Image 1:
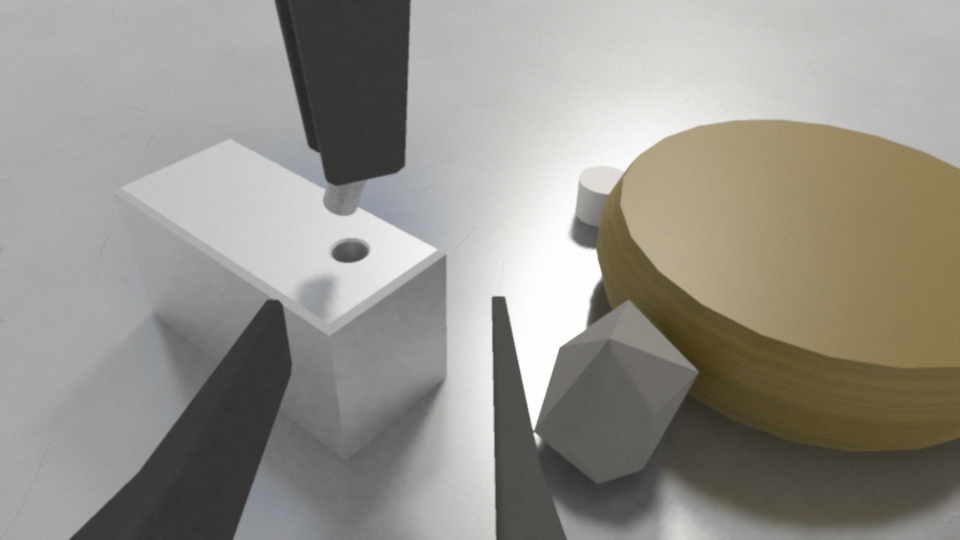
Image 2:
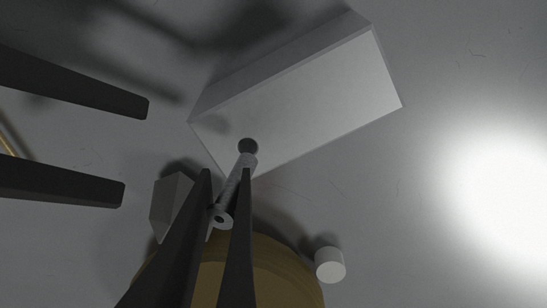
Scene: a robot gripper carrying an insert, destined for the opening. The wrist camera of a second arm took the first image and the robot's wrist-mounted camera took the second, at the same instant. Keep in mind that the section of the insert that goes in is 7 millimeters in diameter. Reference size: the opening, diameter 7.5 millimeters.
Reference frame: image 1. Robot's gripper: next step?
Swing the insert's rear end 17 degrees left and 13 degrees away from the camera, pivoting on its tip. Move the insert 1 mm right and 1 mm toward the camera. Then guide it straight in.

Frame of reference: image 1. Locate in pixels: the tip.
[340, 203]

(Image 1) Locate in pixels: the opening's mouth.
[349, 250]

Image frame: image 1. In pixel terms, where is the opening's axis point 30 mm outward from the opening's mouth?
[336, 118]

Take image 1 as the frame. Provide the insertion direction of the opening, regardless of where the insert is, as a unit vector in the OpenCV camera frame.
[-0.02, 0.78, 0.63]

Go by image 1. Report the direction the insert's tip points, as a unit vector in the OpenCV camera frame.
[-0.34, 0.62, 0.71]

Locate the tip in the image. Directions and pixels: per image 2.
[248, 160]

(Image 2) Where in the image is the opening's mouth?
[247, 147]

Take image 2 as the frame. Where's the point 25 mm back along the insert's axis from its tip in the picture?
[221, 214]

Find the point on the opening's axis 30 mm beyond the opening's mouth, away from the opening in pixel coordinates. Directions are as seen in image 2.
[241, 191]

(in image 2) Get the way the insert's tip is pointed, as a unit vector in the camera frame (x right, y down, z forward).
[0.28, -0.64, 0.72]

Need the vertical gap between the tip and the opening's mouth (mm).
11 mm

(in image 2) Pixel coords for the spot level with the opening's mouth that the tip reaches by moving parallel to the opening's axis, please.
[250, 146]

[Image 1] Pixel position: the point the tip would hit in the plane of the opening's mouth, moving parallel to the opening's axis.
[345, 247]

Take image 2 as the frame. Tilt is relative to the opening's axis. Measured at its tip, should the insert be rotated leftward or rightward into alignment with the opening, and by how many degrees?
Leftward, 14°

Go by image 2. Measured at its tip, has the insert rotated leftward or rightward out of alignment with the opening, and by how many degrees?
Rightward, 14°
